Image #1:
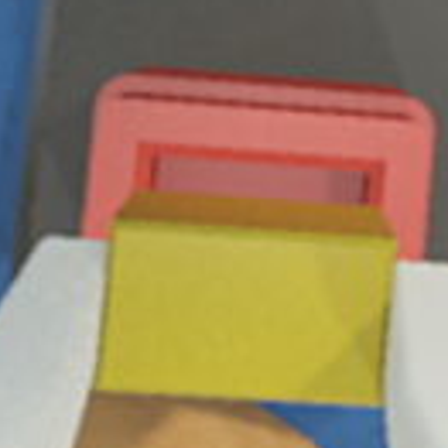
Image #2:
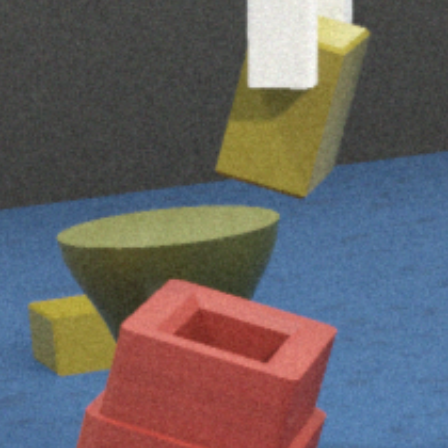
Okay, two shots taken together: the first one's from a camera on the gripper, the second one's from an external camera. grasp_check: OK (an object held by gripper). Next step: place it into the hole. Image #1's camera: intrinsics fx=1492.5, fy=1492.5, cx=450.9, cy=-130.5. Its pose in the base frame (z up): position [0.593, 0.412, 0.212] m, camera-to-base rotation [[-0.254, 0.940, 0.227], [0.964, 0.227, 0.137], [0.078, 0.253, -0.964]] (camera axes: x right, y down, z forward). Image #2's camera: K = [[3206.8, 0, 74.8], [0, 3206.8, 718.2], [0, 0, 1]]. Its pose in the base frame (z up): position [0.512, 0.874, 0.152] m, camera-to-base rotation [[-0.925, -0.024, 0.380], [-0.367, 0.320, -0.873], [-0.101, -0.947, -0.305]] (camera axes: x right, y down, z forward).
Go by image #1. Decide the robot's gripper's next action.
It's lined up and straight, so push it straight in.
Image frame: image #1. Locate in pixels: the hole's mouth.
(255, 231)
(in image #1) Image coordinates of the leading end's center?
(251, 268)
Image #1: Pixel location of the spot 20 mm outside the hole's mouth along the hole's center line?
(252, 261)
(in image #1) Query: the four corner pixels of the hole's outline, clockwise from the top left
(151, 157), (371, 173), (358, 306), (136, 291)
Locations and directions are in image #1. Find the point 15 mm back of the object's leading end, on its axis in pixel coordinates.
(248, 297)
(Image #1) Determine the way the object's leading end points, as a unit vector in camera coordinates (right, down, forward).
[-0.12, 0.09, 0.99]
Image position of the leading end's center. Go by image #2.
(274, 174)
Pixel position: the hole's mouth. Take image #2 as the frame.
(232, 327)
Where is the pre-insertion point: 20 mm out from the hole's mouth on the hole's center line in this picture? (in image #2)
(266, 201)
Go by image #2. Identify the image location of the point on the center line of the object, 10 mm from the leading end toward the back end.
(291, 109)
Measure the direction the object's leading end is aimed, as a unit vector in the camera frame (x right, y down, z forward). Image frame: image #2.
[-0.24, 0.90, 0.38]
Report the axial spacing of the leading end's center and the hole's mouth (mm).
24.1
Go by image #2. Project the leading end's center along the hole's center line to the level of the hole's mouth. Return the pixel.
(232, 327)
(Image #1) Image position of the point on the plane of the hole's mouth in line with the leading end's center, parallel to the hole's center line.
(255, 231)
